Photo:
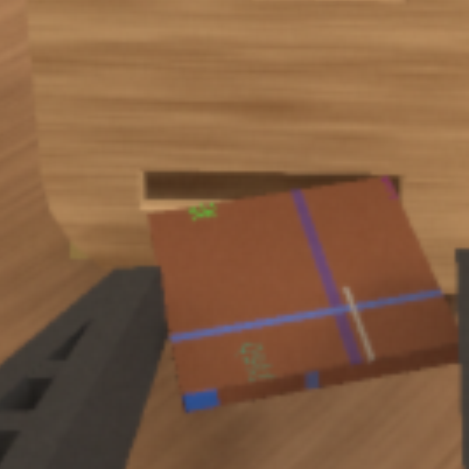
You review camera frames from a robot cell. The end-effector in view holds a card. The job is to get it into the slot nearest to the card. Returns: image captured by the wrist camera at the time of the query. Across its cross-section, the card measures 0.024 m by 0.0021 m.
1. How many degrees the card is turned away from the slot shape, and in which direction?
5° counterclockwise

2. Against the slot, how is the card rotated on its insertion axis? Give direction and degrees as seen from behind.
Anticlockwise 5°

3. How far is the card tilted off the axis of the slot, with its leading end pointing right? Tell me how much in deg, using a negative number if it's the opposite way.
-12

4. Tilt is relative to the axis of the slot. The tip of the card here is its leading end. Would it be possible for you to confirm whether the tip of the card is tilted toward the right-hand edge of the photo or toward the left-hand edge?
It is tilted toward the left-hand edge.
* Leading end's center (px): (270, 202)
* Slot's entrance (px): (271, 192)
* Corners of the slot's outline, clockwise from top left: (142, 173), (399, 178), (398, 210), (143, 205)
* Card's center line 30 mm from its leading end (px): (322, 365)
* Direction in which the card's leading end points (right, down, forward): [-0.27, -0.46, 0.85]
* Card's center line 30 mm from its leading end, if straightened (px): (244, 369)
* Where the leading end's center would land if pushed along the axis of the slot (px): (272, 190)
